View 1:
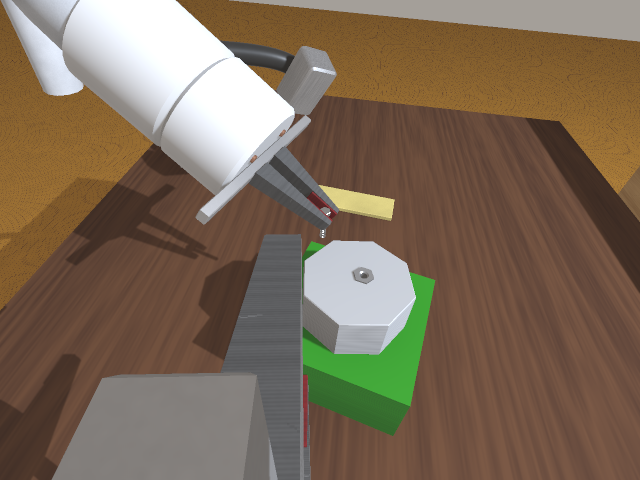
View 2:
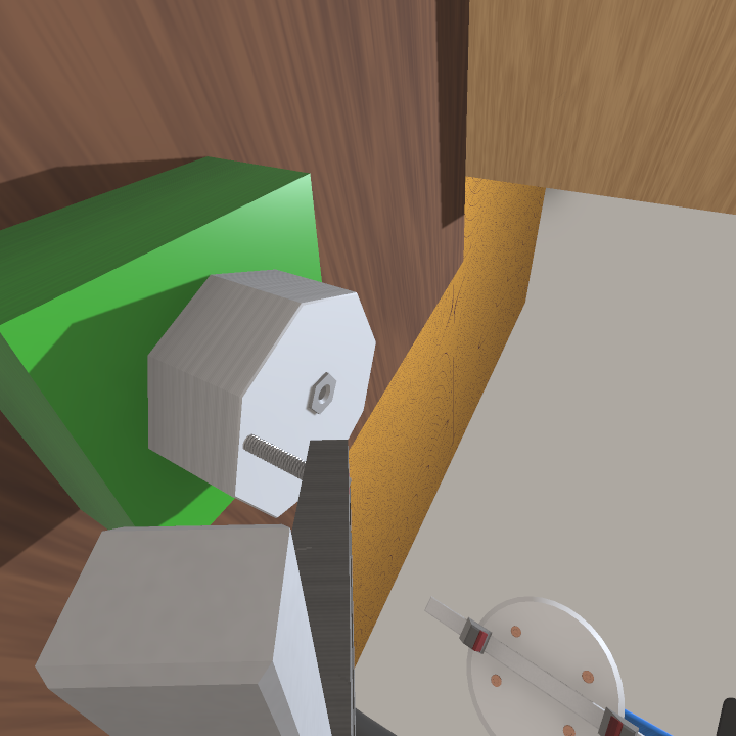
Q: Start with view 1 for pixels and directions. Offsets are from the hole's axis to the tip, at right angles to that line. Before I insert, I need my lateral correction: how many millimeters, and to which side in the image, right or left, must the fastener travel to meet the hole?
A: 30 mm, right
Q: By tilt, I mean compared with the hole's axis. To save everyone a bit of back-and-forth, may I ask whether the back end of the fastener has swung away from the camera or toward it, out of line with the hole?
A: Toward
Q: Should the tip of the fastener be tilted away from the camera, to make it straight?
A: No
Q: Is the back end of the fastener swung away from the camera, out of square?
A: No
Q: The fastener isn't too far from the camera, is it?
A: Yes, it is.
